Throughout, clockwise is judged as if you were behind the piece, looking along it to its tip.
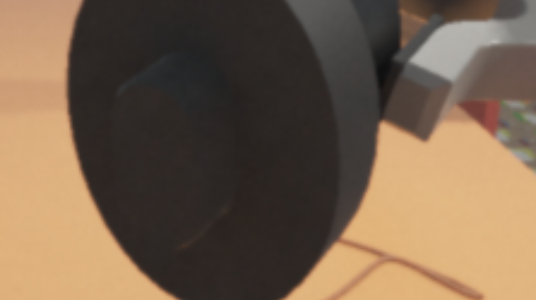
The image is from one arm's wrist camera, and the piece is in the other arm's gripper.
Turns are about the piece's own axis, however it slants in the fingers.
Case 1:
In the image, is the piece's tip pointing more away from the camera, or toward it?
toward
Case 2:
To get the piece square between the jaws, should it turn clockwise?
no
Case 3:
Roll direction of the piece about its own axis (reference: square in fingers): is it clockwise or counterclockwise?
clockwise
